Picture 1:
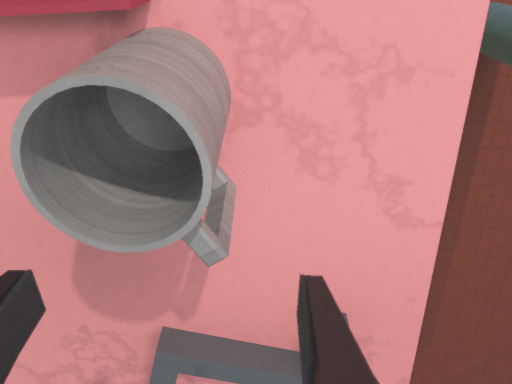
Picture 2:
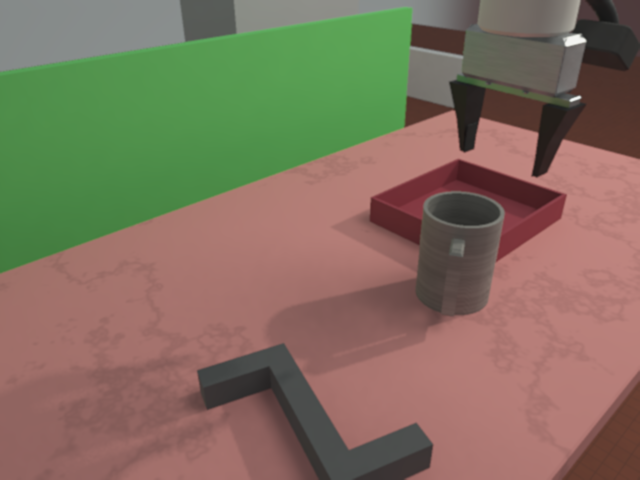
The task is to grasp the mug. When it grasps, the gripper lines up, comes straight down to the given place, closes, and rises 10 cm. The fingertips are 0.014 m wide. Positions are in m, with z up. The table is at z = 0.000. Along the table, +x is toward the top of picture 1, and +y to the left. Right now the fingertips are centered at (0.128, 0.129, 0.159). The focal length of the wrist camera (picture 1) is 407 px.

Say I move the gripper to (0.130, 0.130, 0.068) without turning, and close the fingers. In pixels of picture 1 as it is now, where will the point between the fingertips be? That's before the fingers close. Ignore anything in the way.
(206, 141)

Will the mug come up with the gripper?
Yes.
